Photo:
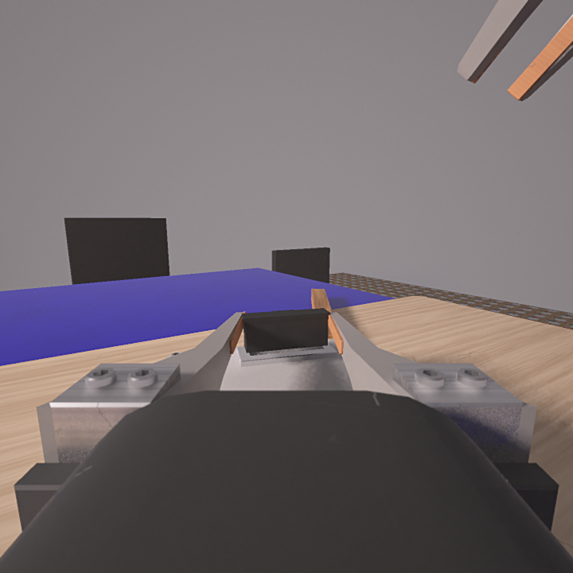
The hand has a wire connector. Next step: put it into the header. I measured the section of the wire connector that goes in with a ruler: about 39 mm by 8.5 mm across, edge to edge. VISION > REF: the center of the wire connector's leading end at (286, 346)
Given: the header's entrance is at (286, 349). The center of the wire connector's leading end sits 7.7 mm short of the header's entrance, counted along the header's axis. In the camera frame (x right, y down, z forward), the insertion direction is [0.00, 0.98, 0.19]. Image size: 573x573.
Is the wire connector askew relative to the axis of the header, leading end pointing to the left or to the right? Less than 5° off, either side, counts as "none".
none

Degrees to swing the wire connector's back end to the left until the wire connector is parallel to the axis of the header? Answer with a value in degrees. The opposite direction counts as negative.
0
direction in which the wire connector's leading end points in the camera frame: [0.00, 0.98, 0.19]

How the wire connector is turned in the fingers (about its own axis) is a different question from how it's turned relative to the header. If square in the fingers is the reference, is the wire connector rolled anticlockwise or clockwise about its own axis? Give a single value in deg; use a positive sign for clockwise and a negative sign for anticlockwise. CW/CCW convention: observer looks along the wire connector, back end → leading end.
-14
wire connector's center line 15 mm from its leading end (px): (286, 315)
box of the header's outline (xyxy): [247, 342, 324, 355]
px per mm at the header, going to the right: 1.9

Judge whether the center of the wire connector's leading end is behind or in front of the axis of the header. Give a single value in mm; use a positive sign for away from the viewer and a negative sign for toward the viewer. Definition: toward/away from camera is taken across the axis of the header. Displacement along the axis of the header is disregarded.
-16.0

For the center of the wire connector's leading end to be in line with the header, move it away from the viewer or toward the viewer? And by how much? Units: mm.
away, 16.0 mm
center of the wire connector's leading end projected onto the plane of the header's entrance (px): (286, 361)
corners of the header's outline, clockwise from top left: (247, 349), (318, 342), (324, 348), (250, 355)

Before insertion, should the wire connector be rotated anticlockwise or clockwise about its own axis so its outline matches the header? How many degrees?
0°
